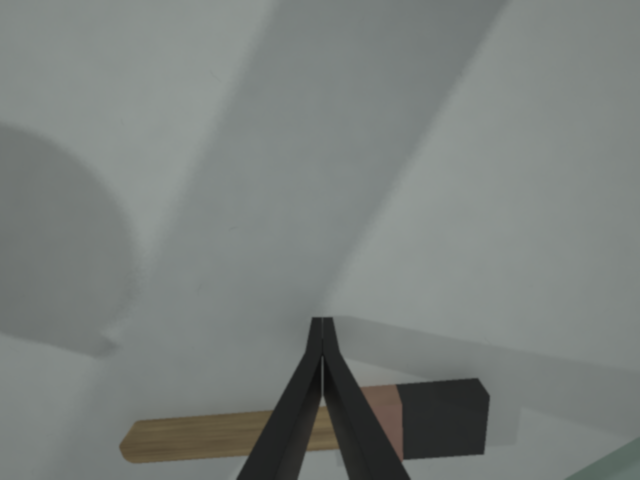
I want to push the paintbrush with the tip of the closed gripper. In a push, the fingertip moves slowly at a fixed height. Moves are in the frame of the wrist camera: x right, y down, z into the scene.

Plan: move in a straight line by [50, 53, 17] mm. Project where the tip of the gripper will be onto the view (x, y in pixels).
[411, 420]

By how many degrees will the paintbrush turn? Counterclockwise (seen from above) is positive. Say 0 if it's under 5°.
-17

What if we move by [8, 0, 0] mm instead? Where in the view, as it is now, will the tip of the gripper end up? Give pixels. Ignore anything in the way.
[338, 336]
